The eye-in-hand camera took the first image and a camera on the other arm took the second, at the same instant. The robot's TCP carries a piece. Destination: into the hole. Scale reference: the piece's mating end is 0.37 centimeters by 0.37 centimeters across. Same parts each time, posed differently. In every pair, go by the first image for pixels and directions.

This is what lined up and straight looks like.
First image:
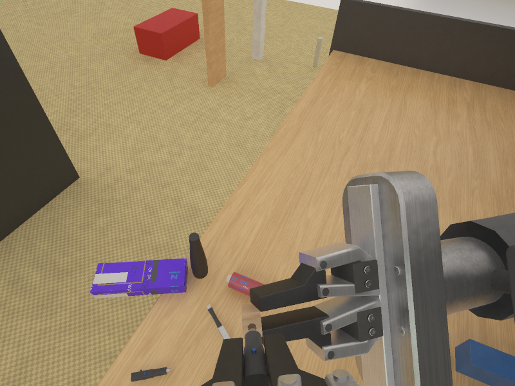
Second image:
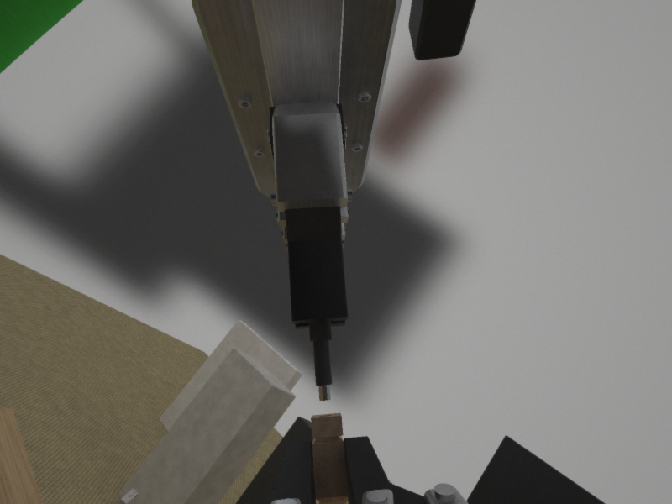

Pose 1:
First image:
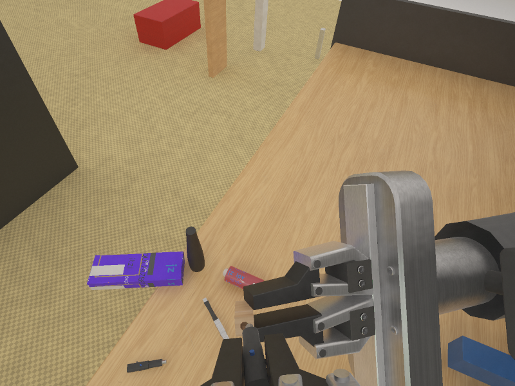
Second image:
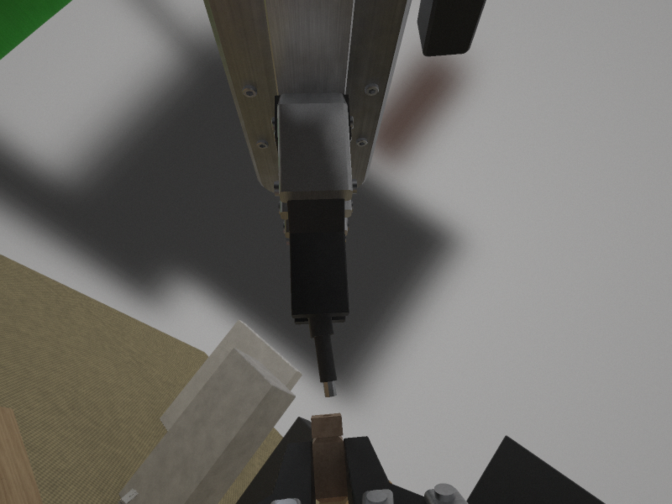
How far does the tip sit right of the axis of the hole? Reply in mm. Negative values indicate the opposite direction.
+2
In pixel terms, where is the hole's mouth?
(244, 326)
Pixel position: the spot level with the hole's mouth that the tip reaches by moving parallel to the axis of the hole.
(249, 321)
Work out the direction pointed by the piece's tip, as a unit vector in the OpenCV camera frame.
[-0.10, -0.08, 0.99]
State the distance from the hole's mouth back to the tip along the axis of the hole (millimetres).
6 mm
